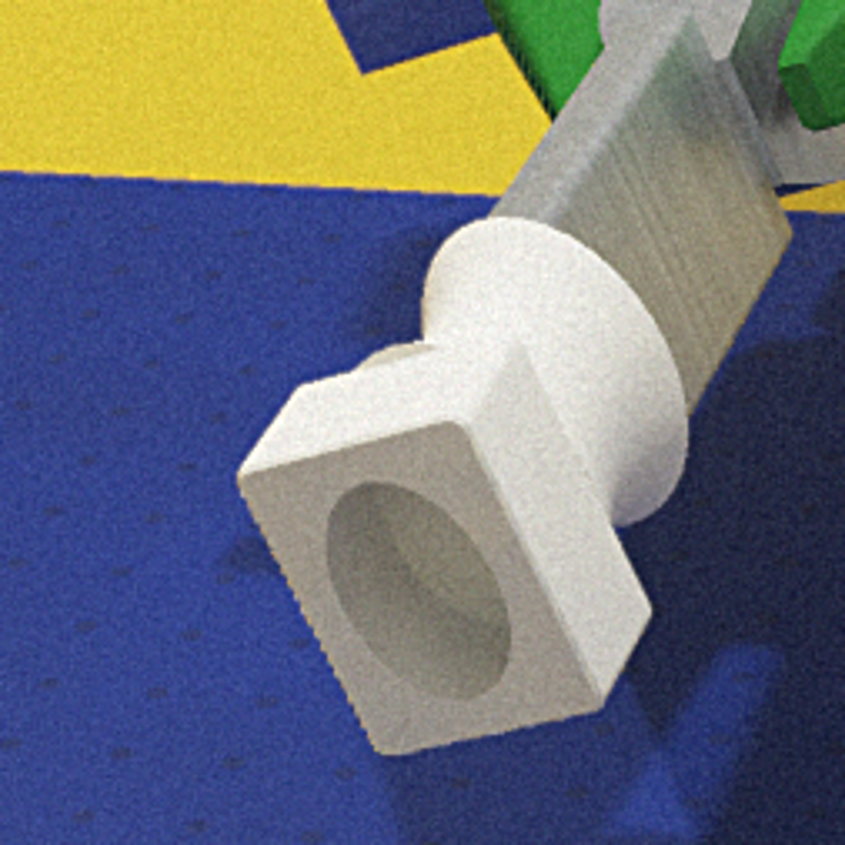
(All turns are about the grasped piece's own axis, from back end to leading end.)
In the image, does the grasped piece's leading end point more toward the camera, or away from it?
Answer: Toward
